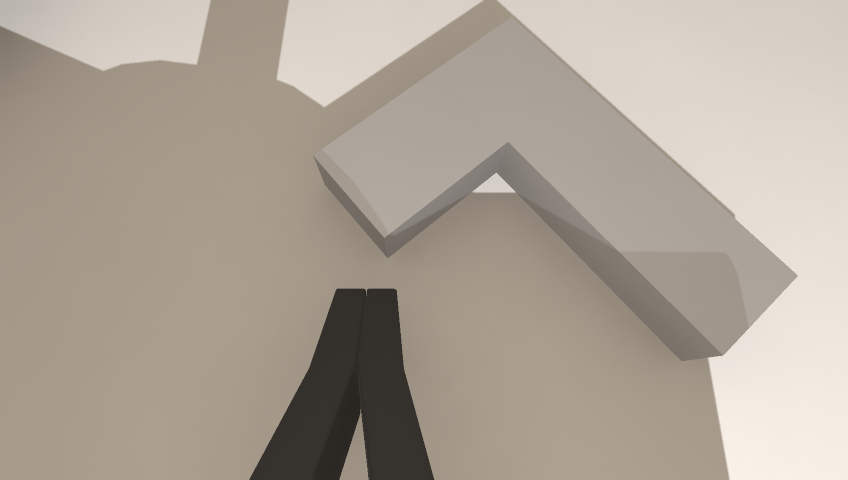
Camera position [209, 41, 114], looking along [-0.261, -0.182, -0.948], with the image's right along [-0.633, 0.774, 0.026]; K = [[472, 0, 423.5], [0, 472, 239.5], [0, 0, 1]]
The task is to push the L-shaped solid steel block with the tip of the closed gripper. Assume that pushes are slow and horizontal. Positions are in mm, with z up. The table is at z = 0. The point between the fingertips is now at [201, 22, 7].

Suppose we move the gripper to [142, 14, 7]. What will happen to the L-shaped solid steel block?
It slides, and turns clockwise by about 30° (seen from above).
